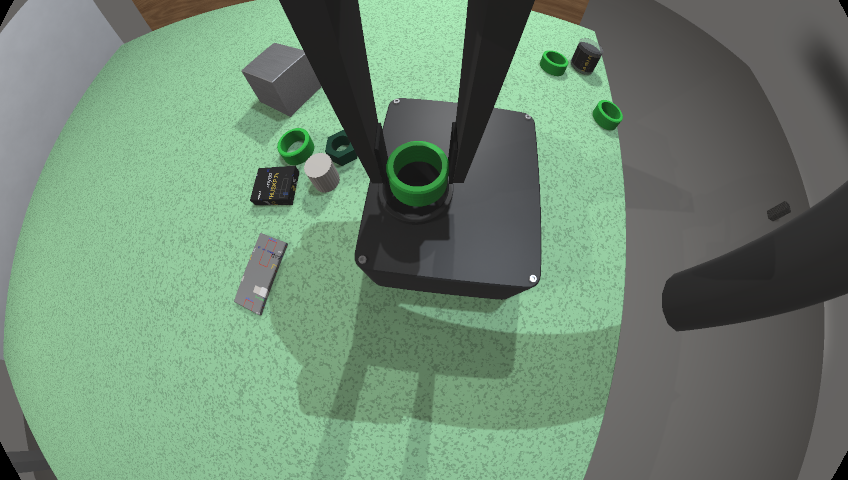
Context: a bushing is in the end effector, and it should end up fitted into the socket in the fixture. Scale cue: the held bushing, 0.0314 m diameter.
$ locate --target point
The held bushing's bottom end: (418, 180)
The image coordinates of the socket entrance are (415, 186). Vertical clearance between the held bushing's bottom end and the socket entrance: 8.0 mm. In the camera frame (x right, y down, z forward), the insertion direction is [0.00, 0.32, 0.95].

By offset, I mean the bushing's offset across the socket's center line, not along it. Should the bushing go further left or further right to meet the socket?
left

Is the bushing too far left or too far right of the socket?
right

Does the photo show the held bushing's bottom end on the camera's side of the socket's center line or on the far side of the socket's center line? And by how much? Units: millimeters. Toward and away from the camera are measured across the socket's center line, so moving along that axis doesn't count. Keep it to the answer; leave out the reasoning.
0 mm

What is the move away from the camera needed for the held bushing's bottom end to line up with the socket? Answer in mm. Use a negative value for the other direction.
0

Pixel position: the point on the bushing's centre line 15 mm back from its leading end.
(417, 165)

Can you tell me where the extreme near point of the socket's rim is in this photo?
(417, 215)

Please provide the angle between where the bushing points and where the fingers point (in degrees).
1°

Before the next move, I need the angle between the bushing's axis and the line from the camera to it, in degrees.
29°

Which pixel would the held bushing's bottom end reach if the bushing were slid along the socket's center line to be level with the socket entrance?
(418, 187)

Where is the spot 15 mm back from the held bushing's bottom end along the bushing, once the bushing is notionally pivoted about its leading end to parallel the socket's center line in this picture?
(417, 165)

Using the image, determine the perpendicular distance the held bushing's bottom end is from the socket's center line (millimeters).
2 mm
